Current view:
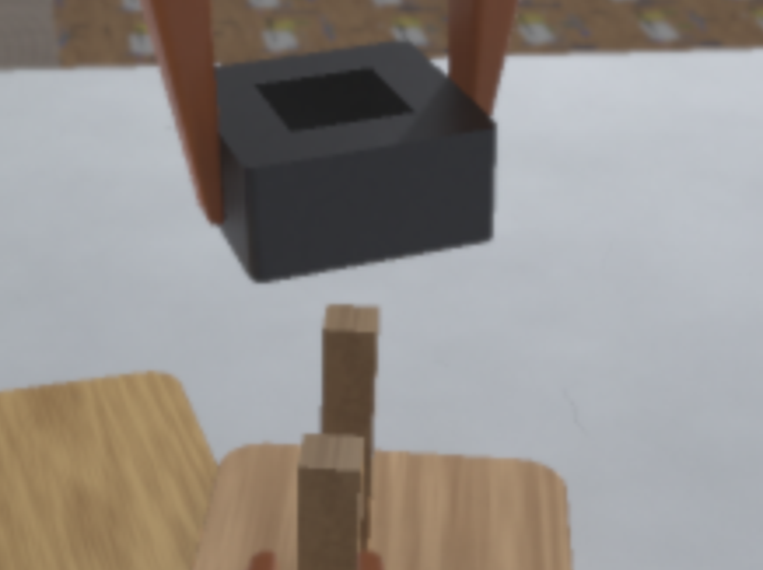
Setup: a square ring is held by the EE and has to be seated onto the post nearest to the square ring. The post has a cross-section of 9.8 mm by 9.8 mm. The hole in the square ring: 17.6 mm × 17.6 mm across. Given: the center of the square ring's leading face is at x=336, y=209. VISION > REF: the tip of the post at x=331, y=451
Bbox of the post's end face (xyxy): [297, 432, 364, 471]
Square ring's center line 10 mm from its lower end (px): x=334, y=143
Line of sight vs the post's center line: 56°
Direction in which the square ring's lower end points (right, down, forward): [0.02, 0.78, 0.63]
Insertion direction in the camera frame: [-0.04, 0.79, 0.61]
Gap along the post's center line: 39.6 mm
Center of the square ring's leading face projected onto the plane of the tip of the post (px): x=331, y=440
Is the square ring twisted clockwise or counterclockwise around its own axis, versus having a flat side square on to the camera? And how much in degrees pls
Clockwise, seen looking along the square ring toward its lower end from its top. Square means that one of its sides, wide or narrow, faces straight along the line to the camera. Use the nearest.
18° counterclockwise
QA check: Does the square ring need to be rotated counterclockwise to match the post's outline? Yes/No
No
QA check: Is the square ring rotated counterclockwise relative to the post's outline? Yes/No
Yes
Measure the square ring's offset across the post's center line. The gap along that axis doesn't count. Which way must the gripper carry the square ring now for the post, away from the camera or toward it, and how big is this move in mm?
Toward the camera, 3.3 mm.
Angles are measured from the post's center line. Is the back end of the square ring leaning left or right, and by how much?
Left, 3°
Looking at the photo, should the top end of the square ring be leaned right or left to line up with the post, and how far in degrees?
Right, 3°
